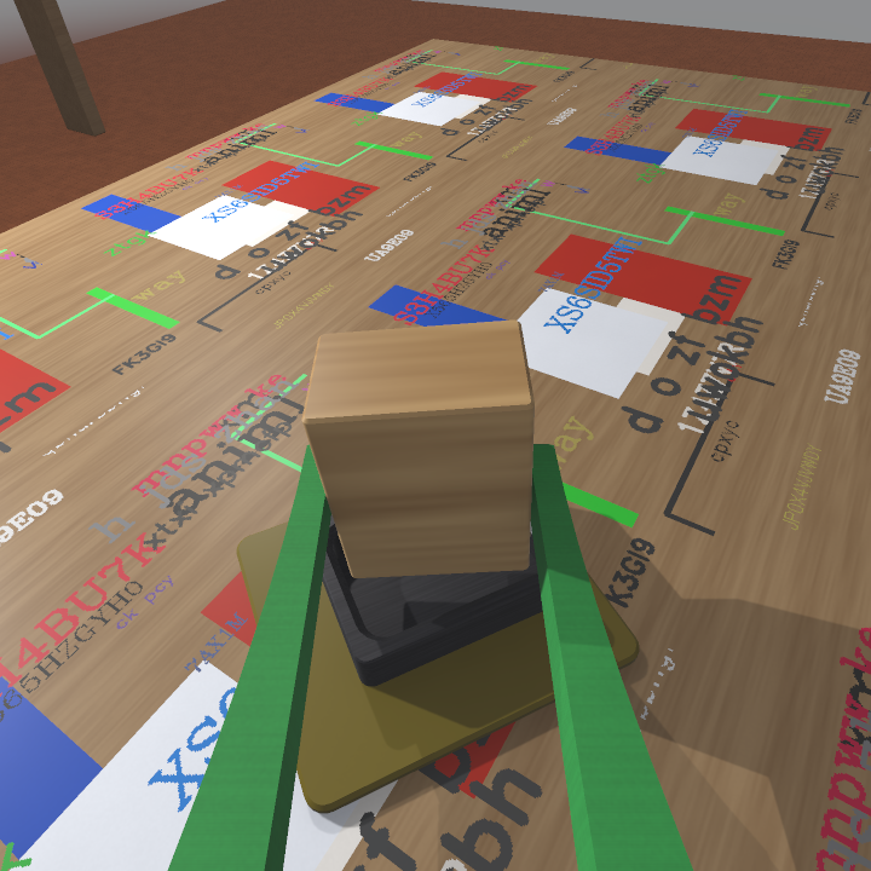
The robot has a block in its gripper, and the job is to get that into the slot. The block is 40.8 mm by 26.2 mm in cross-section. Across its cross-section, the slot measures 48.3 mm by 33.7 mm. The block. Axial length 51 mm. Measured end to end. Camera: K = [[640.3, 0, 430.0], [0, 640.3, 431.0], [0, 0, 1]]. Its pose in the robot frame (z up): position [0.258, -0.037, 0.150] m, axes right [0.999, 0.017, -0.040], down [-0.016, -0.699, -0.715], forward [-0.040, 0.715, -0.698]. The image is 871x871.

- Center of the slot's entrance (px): (437, 545)
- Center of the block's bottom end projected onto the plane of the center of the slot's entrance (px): (440, 551)
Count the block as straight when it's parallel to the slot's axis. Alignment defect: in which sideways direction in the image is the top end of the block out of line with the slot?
Left
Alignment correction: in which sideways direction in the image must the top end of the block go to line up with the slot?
Right
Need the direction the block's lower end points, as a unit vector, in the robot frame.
[0.05, 0.01, -1.00]
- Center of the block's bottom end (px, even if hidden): (439, 529)
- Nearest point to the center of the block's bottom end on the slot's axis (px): (436, 524)
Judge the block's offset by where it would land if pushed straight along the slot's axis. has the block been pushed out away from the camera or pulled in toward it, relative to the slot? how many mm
pulled in toward the camera, 1.6 mm
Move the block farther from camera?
Yes
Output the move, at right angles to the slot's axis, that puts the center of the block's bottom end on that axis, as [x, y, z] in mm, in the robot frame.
[-0.7, 1.5, 0.0]
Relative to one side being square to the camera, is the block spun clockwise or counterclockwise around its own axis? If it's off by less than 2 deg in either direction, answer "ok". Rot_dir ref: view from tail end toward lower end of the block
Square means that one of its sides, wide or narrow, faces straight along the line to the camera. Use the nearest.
Clockwise
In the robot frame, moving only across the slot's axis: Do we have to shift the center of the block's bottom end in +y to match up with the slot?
Yes
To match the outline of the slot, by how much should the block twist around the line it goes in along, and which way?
Anticlockwise, 24°.
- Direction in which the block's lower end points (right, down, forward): [0.09, 0.71, 0.70]
